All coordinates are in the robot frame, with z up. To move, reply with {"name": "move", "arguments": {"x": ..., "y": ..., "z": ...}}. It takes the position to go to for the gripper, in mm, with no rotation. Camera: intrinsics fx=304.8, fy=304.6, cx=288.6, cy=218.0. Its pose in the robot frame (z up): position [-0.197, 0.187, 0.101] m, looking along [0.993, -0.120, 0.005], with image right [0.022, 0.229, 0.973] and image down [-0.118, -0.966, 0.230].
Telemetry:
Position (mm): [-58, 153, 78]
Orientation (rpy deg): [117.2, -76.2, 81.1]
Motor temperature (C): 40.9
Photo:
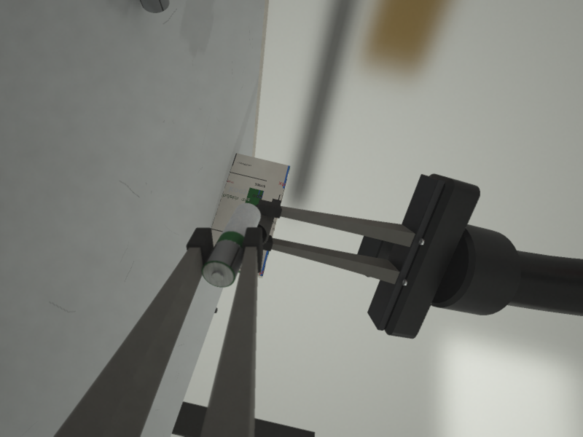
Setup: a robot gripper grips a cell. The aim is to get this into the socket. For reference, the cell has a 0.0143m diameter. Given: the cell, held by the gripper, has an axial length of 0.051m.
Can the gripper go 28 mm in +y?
{"name": "move", "arguments": {"x": -58, "y": 181, "z": 78}}
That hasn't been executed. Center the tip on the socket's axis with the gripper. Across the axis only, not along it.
{"name": "move", "arguments": {"x": -54, "y": 132, "z": 82}}
